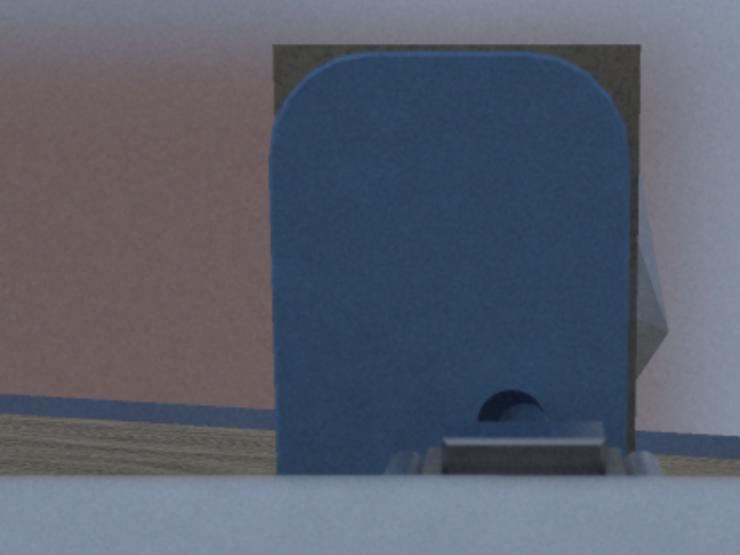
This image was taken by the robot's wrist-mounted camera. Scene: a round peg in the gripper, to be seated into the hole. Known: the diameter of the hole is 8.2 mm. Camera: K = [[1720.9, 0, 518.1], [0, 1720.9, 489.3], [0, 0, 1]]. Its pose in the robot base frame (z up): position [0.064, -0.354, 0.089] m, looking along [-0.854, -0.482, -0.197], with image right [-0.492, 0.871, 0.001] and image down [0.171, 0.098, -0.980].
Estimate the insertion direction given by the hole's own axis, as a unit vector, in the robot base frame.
[-0.89, -0.46, 0.00]
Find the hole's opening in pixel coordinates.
(511, 424)
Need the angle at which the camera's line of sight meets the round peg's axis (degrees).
11 degrees
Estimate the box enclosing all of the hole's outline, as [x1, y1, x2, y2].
[477, 390, 546, 458]
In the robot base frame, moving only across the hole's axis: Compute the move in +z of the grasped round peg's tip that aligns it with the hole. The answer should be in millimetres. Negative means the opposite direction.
0.1
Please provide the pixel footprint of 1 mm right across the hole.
8.6
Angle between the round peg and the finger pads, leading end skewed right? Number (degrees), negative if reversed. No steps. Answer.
0
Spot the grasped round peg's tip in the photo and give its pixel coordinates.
(523, 429)
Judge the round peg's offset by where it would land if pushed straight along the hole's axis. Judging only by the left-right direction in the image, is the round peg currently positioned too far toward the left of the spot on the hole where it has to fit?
No
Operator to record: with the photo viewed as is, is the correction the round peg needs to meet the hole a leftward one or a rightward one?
Leftward
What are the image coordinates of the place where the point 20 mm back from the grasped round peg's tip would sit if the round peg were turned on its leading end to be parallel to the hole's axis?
(518, 460)
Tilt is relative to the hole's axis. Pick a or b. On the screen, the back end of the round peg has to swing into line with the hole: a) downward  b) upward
b
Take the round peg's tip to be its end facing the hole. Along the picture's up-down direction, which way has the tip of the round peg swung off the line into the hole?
Upward
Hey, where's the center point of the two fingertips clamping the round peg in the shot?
(523, 499)
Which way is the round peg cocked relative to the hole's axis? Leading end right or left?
left
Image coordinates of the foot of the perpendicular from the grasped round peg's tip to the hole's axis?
(510, 428)
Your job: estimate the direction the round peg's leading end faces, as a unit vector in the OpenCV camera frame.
[0.00, -0.23, 0.97]
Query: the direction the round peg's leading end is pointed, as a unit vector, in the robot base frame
[-0.87, -0.49, 0.03]
